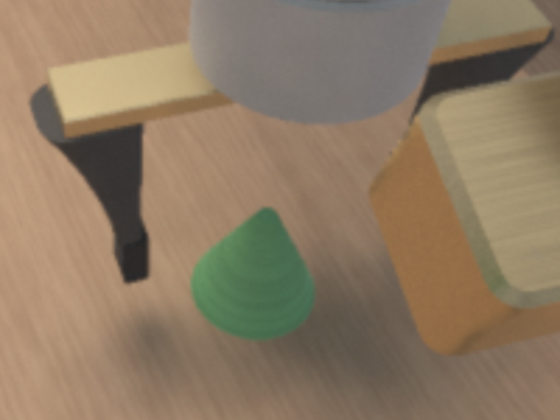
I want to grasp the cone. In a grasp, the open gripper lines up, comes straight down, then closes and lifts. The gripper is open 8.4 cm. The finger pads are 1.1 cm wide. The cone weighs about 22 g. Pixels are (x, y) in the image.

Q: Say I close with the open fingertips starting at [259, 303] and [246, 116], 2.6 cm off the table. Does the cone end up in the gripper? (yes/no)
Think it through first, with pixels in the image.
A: Way in: clear.
The fingers overlap it by 1.4 cm from their tips.
Width at the pads: 1.9 cm
Once gripped, the pads press on it about 25° from head-on.
Weight: about 22 g
Center of mass: [256, 267], 0.2 cm horizontally from the middle of where it's gripped
The pads can hold that.
Answer: yes
